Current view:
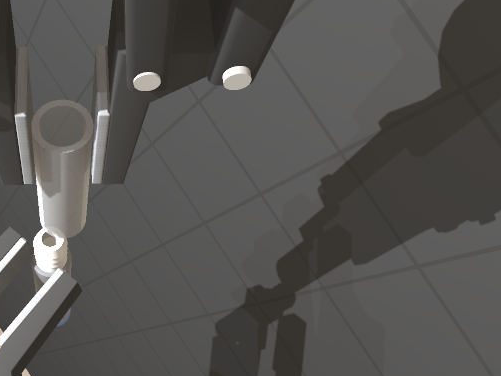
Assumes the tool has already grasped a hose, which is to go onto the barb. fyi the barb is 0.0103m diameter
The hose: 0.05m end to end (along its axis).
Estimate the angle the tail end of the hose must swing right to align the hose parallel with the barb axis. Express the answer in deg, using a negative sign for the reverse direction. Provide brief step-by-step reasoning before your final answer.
Leading end at [63, 217]
50 mm back along its center line: [62, 126]
If it were straight, that would be at [62, 126]
The difference has a component of 0.0 px right
At about 4.49 px/mm, that's 0.0 / 4.49 = 0.0 mm
Its tail end leans asin(0.0 / 50) = 0° that way
Answer: 0
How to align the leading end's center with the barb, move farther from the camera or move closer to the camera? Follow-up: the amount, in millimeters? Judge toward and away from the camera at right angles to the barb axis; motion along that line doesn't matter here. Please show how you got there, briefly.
Leading end at [63, 217], barb at [50, 238]
Gap along the axis ≈ 0.7 mm
Pushed straight on, it lands at [63, 218]
Its miss has a component of 19.9 px farther from the camera
Scale that way ≈ 3.08 px/mm
Offset = 19.9 / 3.08 = 6.5 mm
Answer: 6.5 mm closer
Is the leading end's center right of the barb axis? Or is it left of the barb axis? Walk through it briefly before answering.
Leading end at [63, 217], barb at [50, 238]
Gap along the axis ≈ 0.7 mm
Pushed straight on, it lands at [63, 218]
Its miss has a component of 13.6 px right
Scale that way ≈ 3.34 px/mm
Offset = 13.6 / 3.34 = 4.1 mm
Answer: Right
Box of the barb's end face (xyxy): [36, 226, 63, 251]
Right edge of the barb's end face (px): [63, 238]
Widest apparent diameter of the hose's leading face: 46 px
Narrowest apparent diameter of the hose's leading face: 42 px
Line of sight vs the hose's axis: 24°
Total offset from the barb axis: 7.6 mm
